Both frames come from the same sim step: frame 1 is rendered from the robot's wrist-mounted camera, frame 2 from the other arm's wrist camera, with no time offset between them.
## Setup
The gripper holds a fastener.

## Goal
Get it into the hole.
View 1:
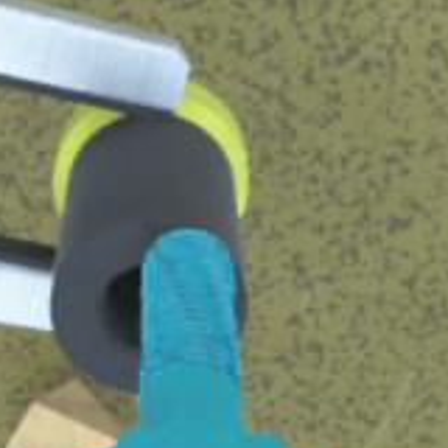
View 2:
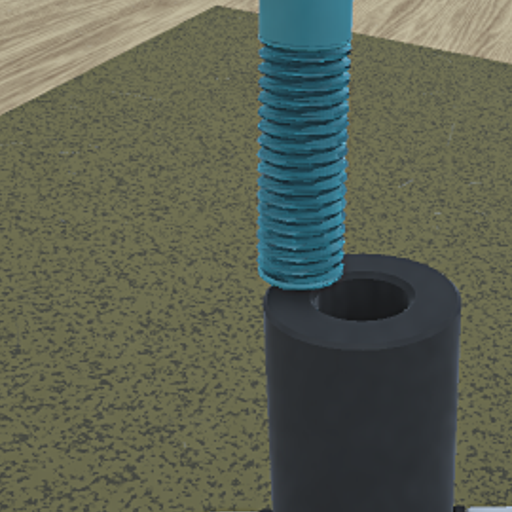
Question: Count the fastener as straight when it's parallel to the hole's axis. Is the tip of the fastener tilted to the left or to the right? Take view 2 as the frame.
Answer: The tip is tilted to the left.
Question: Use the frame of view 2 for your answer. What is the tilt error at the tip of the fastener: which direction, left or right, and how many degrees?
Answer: Left, 2.5°
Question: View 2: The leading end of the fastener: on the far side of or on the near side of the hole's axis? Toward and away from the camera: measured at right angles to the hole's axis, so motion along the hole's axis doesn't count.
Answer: far side
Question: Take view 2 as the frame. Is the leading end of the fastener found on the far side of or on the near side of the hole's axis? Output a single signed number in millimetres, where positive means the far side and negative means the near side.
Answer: 2.2
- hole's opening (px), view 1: (148, 310)
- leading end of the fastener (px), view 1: (187, 266)
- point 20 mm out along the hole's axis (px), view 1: (146, 431)
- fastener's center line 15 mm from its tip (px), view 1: (189, 357)
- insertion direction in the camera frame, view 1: [-0.06, -0.30, 0.95]
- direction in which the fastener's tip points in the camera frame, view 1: [-0.06, -0.34, 0.94]
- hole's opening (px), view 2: (362, 294)
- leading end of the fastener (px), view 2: (300, 272)
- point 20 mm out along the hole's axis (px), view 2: (362, 82)
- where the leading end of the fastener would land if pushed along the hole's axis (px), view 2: (300, 285)
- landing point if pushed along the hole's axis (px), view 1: (187, 260)
